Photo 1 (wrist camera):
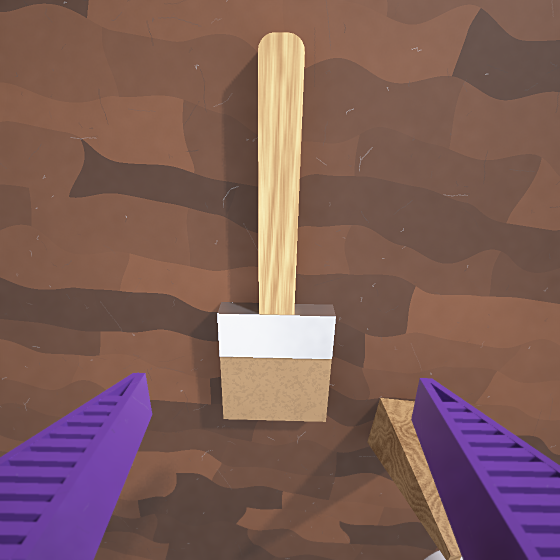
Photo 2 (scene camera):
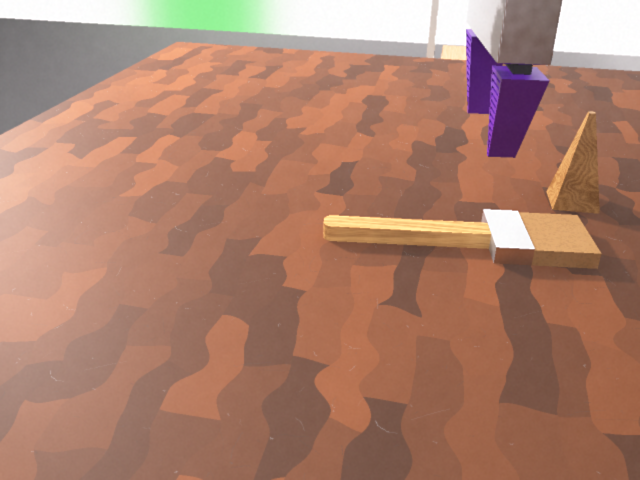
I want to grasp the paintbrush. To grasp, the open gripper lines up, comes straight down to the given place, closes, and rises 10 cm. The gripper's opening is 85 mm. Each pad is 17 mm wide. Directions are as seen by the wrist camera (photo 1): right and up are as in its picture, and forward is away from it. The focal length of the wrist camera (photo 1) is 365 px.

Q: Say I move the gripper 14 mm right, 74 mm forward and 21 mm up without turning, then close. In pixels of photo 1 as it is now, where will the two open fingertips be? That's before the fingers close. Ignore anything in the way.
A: (227, 309) and (390, 311)

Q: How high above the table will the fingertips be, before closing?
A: 7 mm

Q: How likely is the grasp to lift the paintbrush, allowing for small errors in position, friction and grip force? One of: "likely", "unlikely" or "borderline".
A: unlikely
